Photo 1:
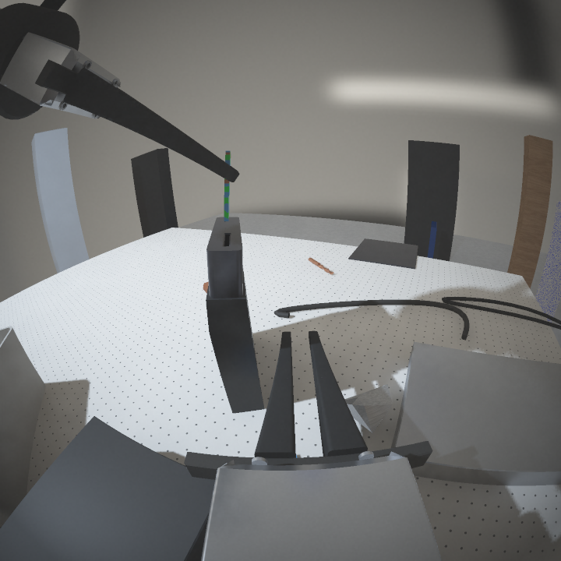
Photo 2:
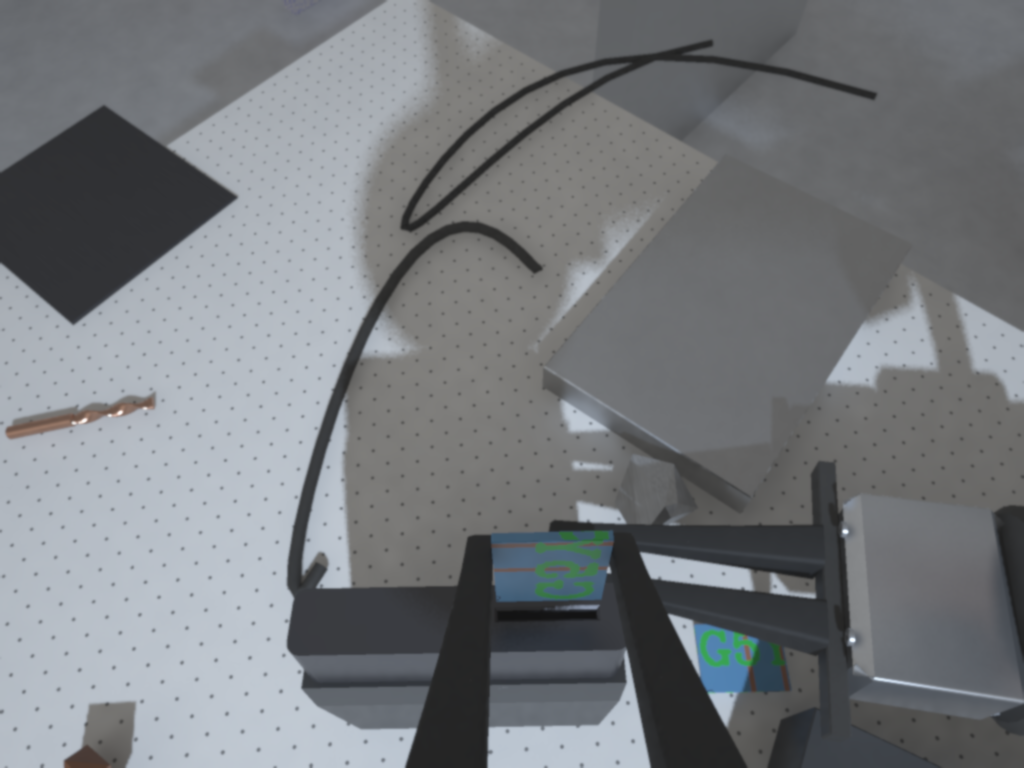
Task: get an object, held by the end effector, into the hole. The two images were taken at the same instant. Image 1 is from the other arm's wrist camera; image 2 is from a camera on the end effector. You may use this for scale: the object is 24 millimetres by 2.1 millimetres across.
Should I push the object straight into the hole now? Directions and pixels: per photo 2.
Yes. It's lined up and straight, so push it straight in.
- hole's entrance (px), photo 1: (227, 239)
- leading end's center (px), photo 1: (226, 216)
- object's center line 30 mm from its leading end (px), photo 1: (228, 156)
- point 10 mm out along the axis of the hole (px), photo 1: (226, 219)
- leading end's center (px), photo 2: (548, 596)
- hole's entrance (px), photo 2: (547, 613)
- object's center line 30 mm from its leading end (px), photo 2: (552, 540)
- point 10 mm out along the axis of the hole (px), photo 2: (548, 598)
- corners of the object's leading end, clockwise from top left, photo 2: (496, 593), (600, 591), (601, 599), (496, 601)
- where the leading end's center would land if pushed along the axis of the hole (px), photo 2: (547, 613)
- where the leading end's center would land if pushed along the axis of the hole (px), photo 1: (227, 239)
